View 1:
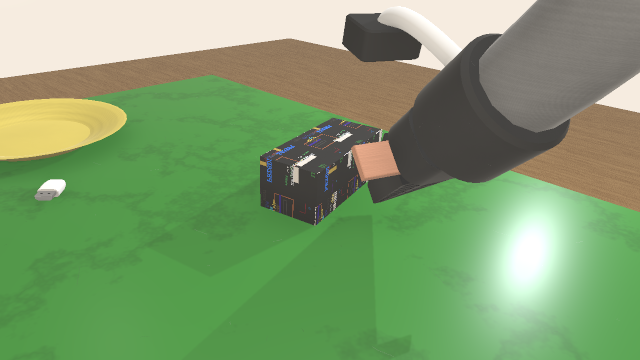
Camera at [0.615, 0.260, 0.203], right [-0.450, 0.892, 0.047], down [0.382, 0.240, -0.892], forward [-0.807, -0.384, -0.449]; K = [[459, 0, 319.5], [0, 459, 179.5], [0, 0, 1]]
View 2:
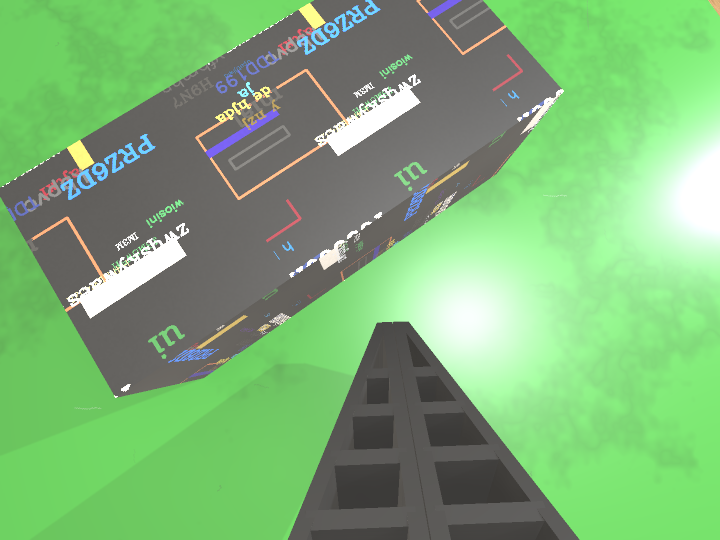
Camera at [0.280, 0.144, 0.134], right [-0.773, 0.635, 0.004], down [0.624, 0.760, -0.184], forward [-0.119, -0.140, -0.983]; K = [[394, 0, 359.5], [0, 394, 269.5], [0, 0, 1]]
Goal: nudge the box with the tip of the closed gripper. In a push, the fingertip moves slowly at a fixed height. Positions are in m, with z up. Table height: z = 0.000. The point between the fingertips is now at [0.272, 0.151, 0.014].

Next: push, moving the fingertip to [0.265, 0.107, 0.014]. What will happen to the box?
It slides along with almost no turn.

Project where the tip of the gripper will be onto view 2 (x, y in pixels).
[320, 220]

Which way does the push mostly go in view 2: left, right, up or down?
up

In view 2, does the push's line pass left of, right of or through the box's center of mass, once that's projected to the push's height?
Through it
